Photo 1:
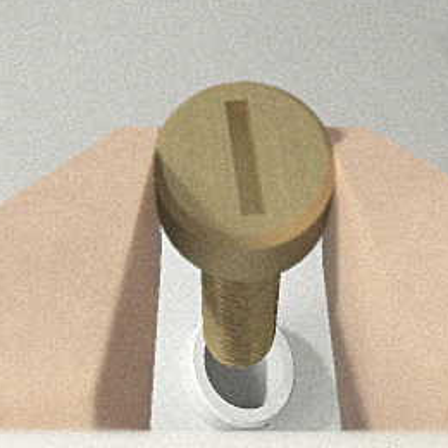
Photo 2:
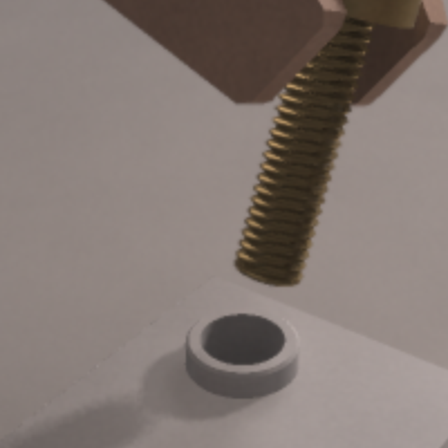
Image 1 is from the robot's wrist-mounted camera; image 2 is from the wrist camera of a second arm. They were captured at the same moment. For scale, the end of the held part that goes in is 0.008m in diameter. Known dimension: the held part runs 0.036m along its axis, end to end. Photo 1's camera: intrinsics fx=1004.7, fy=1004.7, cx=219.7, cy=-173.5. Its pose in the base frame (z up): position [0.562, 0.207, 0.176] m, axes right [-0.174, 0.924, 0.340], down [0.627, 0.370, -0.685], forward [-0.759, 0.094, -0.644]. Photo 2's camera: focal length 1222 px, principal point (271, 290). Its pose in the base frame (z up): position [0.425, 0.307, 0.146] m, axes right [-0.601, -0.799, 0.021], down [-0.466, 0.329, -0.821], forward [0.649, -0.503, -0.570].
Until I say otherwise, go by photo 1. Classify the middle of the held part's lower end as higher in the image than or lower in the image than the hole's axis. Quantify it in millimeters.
0.4 mm higher
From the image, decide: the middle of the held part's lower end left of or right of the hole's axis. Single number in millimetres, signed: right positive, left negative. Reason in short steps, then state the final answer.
Tip at (238, 330), hole at (243, 361)
Gap along the axis ≈ 7.4 mm
Pushed straight in, it lands at (215, 354)
Its miss has a component of 28.7 px left
Scale that way ≈ 8.46 px/mm
Offset = 28.7 / 8.46 = 3.4 mm
Answer: -3.4
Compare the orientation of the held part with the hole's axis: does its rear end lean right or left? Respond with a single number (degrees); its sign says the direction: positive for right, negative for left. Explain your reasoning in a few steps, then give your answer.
Tip at (238, 330)
30 mm back along its center line: (243, 192)
If it were straight, that would be at (359, 206)
The difference has a component of 109.5 px left
At about 10.74 px/mm, that's 109.5 / 10.74 = 10.2 mm
Its rear end leans asin(10.2 / 30) = 20° that way, so its tip points right
Answer: -20
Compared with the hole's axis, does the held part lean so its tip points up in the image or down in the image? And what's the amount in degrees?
1 deg down
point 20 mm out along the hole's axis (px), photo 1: (315, 293)
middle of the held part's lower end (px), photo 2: (266, 273)
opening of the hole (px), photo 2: (242, 339)
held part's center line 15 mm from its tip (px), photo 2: (303, 144)
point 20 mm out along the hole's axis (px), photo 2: (244, 183)
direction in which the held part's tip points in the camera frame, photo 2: [-0.26, 0.91, 0.33]
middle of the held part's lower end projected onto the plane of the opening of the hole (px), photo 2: (265, 327)
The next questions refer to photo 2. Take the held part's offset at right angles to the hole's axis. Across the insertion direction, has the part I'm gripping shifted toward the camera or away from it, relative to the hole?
It has shifted away from the camera.
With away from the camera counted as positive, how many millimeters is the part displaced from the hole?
2.2 mm
